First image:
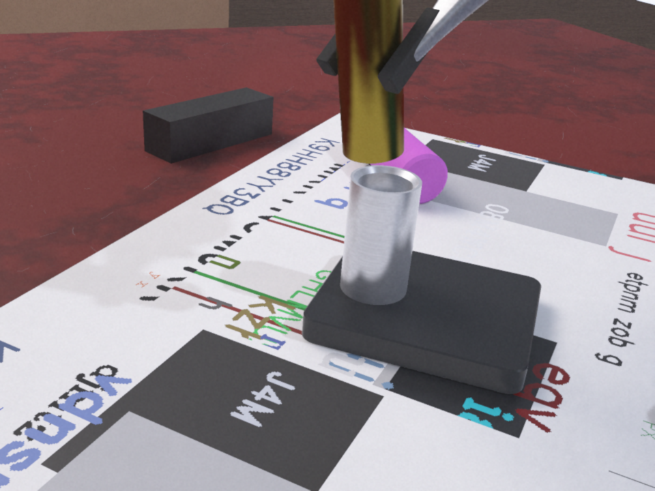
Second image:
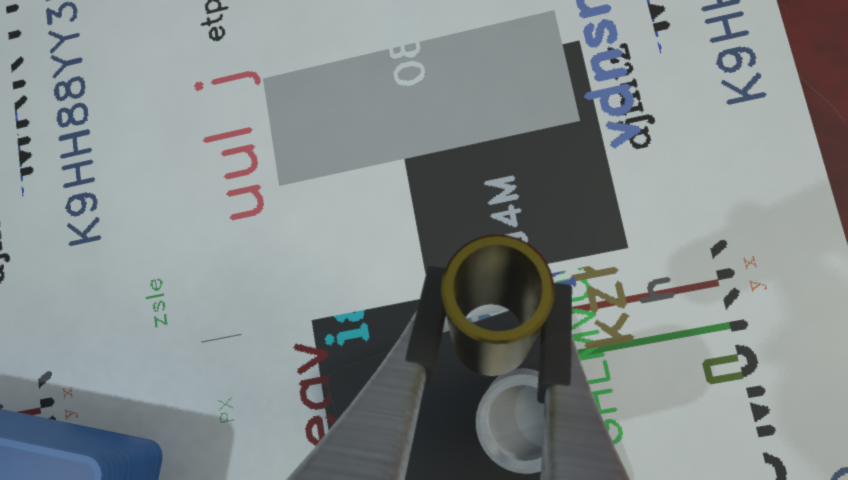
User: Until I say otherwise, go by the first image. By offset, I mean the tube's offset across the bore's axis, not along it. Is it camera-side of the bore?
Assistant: Yes.
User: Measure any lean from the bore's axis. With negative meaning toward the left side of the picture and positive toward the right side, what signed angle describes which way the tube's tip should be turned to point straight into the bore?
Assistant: -7°
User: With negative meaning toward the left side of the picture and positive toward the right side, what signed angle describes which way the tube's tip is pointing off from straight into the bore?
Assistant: +7°
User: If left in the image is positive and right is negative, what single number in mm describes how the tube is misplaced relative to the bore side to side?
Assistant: +6.0 mm
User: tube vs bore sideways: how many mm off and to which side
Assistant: 6.0 mm, left
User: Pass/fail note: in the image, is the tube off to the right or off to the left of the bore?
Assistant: Off to the left
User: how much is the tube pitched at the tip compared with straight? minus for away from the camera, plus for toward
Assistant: -6°
